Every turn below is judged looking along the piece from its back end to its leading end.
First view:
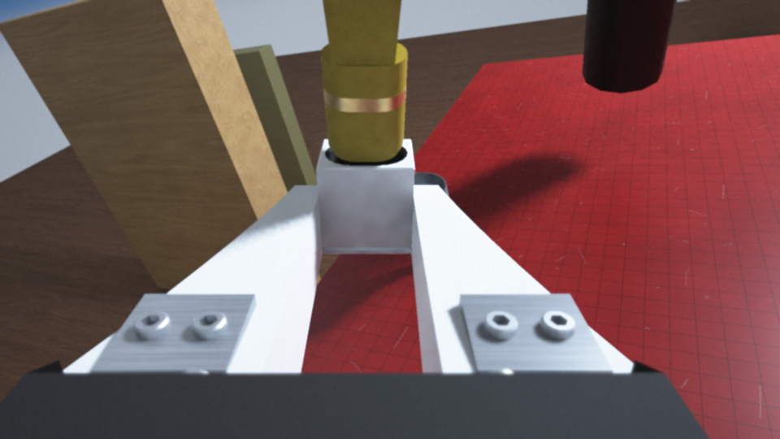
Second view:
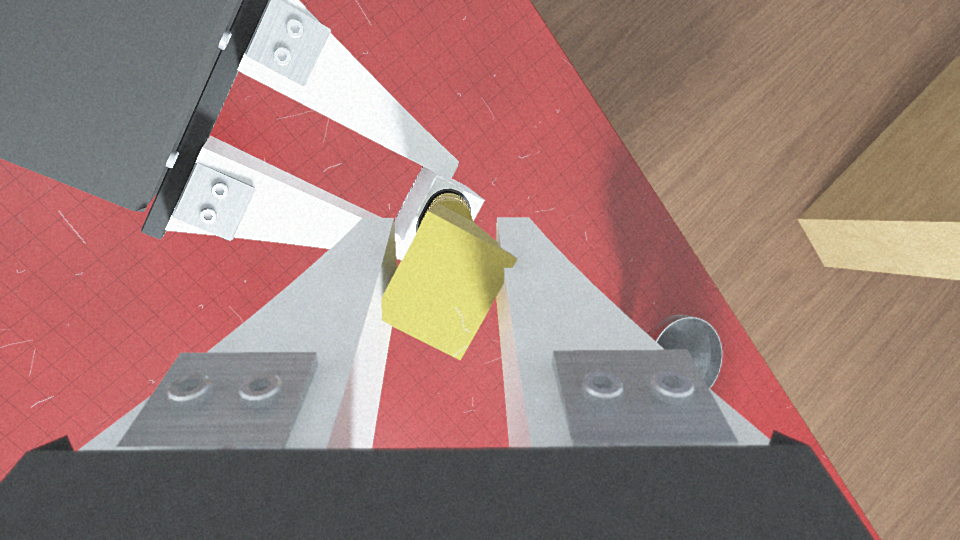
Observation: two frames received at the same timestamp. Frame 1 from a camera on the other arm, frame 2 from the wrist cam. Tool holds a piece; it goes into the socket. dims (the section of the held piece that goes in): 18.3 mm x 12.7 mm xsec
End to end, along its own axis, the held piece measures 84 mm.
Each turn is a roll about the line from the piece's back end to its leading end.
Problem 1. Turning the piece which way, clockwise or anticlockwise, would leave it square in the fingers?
Anticlockwise
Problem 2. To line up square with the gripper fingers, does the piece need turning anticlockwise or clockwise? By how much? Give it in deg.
29° anticlockwise
